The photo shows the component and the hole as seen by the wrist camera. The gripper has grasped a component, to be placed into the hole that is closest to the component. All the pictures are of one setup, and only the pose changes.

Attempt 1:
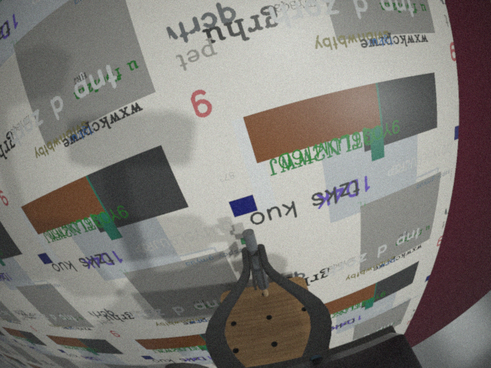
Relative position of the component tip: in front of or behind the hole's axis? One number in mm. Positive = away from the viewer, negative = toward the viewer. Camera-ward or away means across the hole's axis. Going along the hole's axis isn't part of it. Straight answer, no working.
-2.6
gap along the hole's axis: 0.2 mm

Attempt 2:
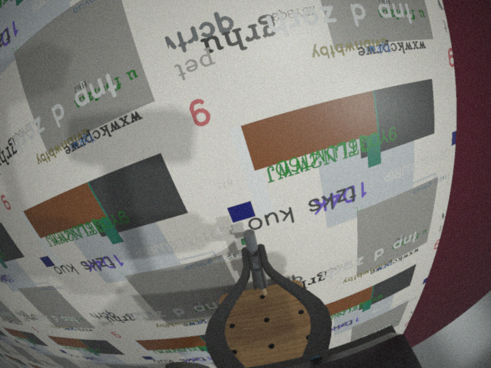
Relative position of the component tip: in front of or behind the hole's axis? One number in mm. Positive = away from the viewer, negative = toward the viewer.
-2.3
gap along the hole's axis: 5.1 mm

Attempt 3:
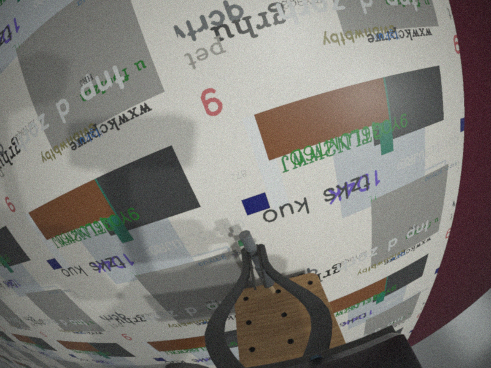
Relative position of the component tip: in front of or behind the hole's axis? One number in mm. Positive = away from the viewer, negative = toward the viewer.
-0.5
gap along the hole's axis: 0.8 mm

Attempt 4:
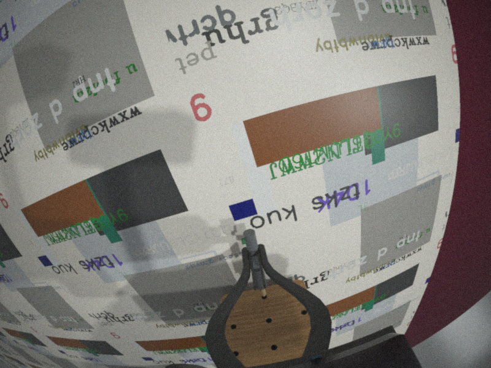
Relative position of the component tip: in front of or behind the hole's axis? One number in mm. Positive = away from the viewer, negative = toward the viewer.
0.0
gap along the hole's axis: 2.0 mm

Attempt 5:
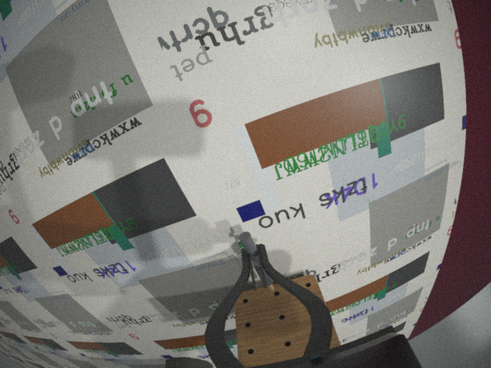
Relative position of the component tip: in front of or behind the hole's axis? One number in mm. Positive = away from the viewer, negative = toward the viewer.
+1.9
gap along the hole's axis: 4.8 mm
